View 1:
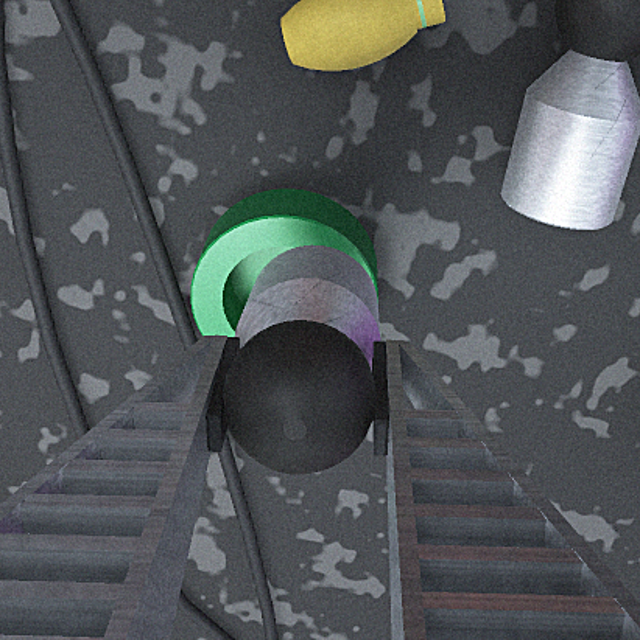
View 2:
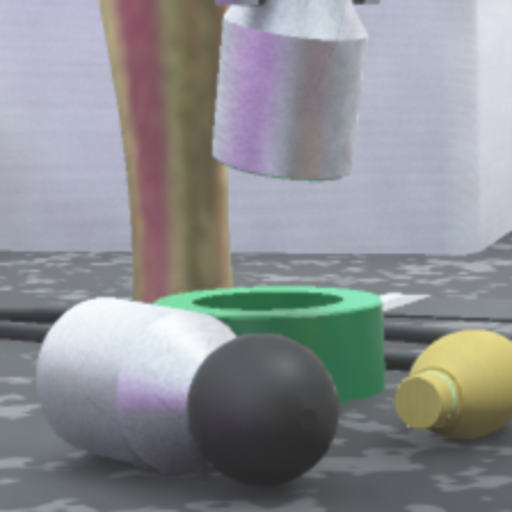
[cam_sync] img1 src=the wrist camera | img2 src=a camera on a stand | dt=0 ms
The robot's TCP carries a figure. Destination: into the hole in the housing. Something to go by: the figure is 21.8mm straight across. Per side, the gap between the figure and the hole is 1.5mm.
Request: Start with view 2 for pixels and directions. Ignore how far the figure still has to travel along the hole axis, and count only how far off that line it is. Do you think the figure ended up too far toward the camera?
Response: Yes

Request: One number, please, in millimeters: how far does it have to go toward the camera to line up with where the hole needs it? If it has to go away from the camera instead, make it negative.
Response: -13 mm

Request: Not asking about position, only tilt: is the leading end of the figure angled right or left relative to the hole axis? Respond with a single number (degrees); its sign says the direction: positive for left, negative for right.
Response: 8

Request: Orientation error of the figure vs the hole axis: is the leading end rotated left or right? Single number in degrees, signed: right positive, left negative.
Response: -8

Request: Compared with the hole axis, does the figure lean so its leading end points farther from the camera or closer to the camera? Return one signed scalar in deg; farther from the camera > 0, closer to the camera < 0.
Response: 8
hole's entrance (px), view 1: [284, 302]
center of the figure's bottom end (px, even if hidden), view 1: [314, 306]
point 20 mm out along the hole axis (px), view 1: [275, 355]
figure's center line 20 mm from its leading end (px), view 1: [307, 346]
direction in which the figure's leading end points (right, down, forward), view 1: [0.00, -0.24, 0.97]
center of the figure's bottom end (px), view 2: [282, 164]
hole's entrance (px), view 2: [268, 300]
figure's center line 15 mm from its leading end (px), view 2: [292, 66]
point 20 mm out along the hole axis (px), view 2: [263, 175]
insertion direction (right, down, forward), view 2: [0.01, 0.96, 0.29]
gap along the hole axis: 0.022 m
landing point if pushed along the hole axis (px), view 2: [287, 310]
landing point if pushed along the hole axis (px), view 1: [320, 250]
